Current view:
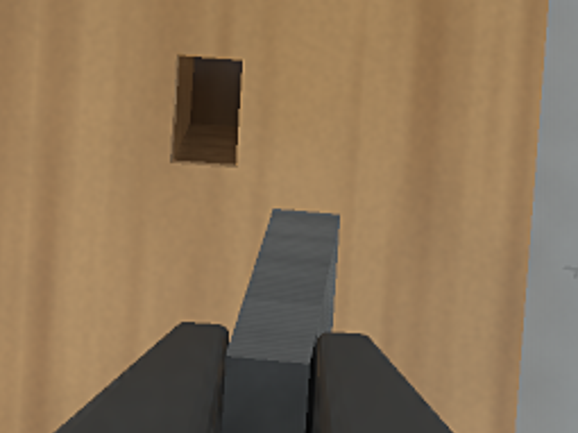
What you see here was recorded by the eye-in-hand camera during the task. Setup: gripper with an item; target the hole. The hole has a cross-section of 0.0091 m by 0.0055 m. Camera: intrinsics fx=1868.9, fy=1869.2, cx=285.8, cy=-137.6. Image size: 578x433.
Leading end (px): (303, 267)
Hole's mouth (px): (207, 110)
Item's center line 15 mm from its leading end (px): (284, 342)
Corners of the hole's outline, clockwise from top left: (178, 56), (242, 60), (235, 165), (172, 160)
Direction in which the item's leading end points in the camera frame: [0.09, -0.12, 0.99]
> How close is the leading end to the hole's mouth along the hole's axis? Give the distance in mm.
Hard to tell from nearly end-on: probably 13 to 30 mm. A side view would settle it.
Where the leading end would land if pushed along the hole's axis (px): (314, 191)
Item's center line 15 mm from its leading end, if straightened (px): (292, 336)
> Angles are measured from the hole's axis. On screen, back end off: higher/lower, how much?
Lower, 2°
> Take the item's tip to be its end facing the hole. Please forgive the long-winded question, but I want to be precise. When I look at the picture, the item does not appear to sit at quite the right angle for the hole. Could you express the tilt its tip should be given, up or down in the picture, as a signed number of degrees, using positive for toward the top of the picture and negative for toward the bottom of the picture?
-2°
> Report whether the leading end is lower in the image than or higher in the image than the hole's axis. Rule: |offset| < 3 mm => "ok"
Lower
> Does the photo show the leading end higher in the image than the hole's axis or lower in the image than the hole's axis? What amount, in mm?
6.9 mm lower
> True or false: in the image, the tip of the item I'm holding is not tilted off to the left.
True
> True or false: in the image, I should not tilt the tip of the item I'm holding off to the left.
False
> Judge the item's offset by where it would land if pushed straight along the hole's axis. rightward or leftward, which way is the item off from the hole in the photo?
rightward
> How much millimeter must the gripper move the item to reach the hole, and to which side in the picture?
9.2 mm to the left
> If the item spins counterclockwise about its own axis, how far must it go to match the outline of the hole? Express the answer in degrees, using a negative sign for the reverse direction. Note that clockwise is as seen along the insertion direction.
0
